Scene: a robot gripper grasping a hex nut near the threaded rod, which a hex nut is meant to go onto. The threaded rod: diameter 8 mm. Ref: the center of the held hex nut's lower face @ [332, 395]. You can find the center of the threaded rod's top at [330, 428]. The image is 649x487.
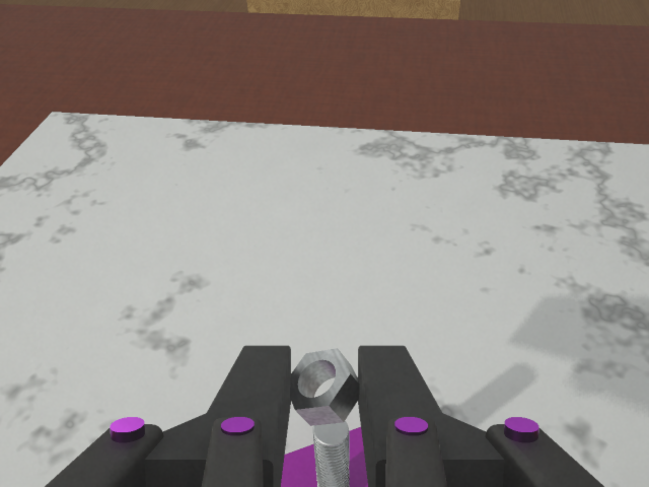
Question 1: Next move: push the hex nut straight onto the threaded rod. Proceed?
Not yet. Tilt the hex nut's back end 25° to the right, pivoting on its lower end. Move the hex nut 0.5 mm to the left. Then push it straight on.
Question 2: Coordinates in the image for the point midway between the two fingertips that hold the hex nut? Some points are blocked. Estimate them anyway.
[324, 374]
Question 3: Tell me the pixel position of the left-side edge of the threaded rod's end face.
[313, 429]
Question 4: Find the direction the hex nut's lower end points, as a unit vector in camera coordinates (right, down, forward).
[0.45, 0.65, 0.61]
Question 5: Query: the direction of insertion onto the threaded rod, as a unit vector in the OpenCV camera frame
[0.03, 0.74, 0.67]
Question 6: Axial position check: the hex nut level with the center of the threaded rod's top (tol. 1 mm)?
no
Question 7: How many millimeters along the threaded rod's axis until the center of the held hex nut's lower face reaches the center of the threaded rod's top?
12.9 mm
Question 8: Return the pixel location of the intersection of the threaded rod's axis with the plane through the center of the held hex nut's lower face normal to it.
[329, 394]
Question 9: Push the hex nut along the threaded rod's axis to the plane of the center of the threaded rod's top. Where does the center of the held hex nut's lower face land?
[333, 430]
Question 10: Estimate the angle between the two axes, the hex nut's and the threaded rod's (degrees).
25
